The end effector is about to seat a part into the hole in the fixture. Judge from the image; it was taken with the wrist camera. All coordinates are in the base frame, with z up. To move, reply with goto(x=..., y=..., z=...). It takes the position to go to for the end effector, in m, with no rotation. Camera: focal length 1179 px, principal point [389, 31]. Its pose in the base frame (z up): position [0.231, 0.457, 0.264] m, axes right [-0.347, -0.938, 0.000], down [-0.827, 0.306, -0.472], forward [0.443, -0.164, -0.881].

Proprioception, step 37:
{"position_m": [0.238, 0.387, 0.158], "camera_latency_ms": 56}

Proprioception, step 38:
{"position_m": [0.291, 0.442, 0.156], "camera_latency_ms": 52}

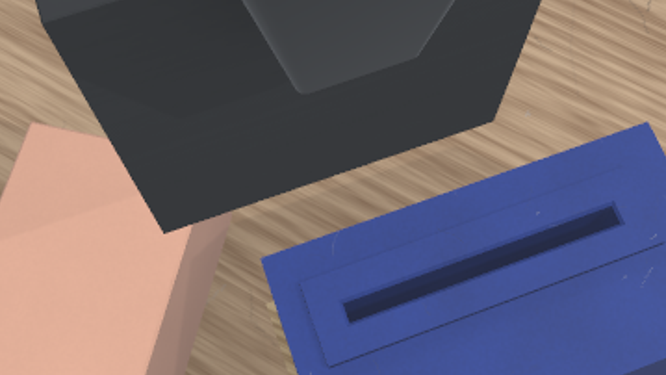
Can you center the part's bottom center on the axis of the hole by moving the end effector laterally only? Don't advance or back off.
goto(x=0.280, y=0.417, z=0.156)
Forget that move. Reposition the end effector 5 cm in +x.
goto(x=0.341, y=0.442, z=0.156)
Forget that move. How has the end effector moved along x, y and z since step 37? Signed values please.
[0.053, 0.055, -0.002]
